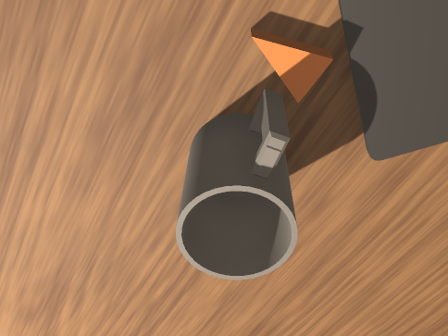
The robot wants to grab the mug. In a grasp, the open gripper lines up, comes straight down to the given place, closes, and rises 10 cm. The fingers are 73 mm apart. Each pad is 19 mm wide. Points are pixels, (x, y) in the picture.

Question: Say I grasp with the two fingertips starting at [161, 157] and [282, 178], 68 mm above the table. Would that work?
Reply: No.
